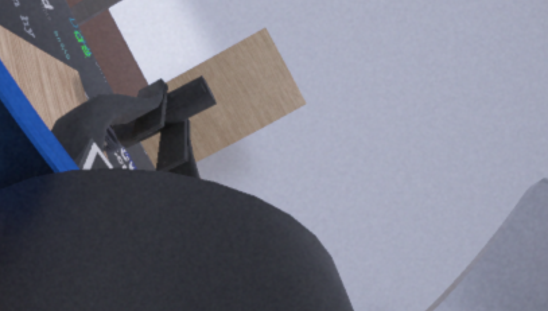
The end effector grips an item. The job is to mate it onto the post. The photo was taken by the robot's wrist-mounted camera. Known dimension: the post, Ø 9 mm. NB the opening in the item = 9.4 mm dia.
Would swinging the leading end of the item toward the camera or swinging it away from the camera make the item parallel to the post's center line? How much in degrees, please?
Away, 2°
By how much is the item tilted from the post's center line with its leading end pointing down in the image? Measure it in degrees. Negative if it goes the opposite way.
-1
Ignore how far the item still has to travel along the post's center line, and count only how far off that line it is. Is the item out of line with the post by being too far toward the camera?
No
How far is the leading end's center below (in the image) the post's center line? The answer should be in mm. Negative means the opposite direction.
-1.7
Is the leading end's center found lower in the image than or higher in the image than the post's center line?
Higher
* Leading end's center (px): x=120, y=134
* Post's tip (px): x=104, y=147
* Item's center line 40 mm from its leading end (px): x=206, y=91
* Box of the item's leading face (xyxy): [112, 120, 128, 148]
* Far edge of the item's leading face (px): x=124, y=132
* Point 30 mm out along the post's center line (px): x=168, y=114
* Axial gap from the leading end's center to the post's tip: 6.9 mm
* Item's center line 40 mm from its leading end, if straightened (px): x=205, y=89
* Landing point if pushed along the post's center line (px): x=106, y=141
